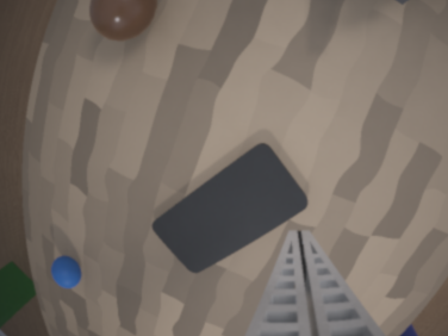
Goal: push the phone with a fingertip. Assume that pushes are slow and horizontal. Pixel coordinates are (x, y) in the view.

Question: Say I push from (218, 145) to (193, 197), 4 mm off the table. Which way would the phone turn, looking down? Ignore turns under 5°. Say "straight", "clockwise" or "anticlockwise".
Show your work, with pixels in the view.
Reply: In the view, it goes mostly down.
The center of mass is at (223, 216).
The push's line passes left of the center of mass.
Pushing down, left of the center of mass, turns it counterclockwise.
Answer: anticlockwise
